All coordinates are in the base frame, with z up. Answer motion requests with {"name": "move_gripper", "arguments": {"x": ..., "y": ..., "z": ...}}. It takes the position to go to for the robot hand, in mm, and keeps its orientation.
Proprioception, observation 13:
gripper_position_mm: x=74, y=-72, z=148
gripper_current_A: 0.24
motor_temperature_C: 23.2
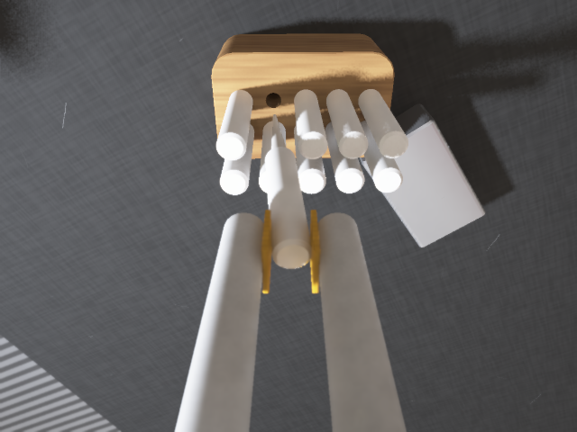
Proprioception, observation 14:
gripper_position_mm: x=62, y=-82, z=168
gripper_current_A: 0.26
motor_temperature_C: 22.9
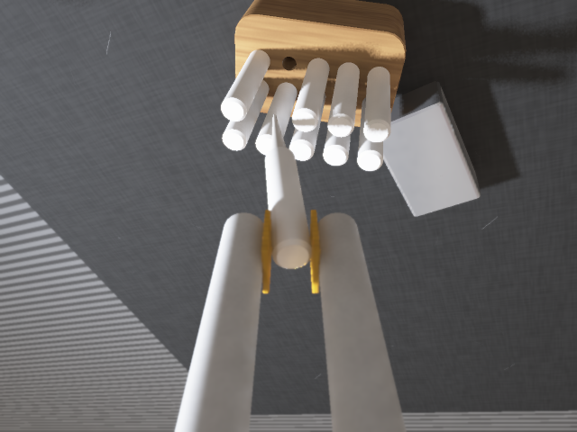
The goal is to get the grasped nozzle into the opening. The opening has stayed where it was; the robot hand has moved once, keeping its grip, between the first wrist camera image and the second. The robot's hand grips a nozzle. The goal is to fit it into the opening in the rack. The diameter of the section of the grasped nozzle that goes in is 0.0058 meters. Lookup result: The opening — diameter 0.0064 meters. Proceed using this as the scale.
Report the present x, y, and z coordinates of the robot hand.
x=62, y=-82, z=168
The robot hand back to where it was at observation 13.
{"name": "move_gripper", "arguments": {"x": 74, "y": -72, "z": 148}}
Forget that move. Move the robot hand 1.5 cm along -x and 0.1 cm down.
{"name": "move_gripper", "arguments": {"x": 47, "y": -82, "z": 167}}
